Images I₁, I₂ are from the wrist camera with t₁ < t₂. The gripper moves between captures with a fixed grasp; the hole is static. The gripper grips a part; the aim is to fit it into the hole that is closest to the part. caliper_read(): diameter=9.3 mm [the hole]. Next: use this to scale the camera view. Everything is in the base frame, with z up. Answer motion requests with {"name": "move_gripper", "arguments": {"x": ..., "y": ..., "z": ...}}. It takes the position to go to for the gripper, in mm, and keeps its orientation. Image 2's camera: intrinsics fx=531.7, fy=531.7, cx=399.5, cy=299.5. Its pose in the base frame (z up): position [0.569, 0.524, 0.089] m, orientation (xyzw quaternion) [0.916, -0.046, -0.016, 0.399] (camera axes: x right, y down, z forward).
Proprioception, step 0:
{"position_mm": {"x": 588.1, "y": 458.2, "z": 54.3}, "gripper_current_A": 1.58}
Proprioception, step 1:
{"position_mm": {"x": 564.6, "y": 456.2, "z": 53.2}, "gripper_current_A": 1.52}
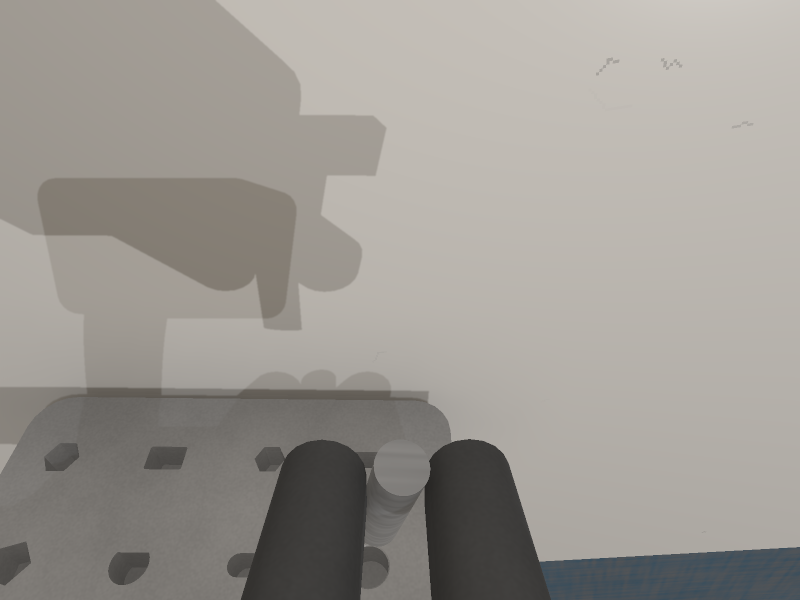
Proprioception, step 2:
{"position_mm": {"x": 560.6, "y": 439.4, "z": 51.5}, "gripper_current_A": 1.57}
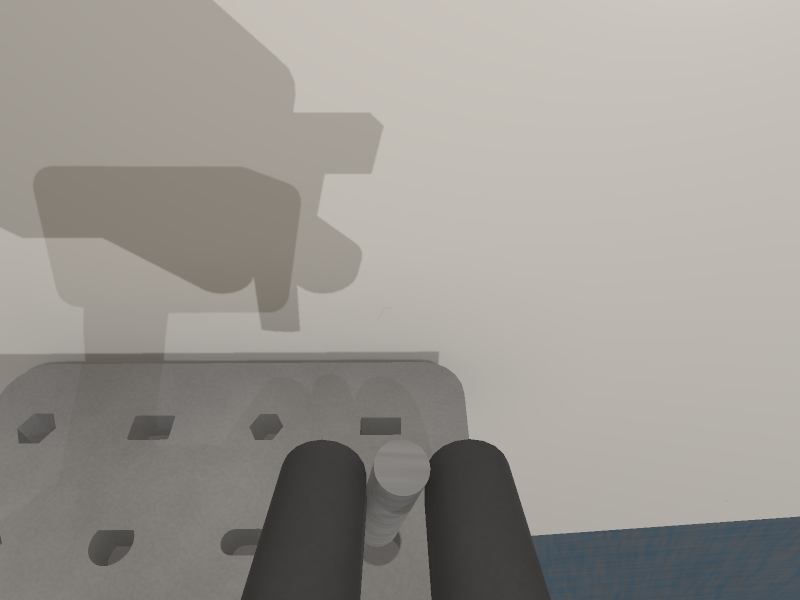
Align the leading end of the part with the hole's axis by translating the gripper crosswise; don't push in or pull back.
{"name": "move_gripper", "arguments": {"x": 560.6, "y": 439.4, "z": 51.5}}
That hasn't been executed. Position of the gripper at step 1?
{"x": 564.6, "y": 456.2, "z": 53.2}
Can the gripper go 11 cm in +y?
{"name": "move_gripper", "arguments": {"x": 560.6, "y": 549.4, "z": 51.5}}
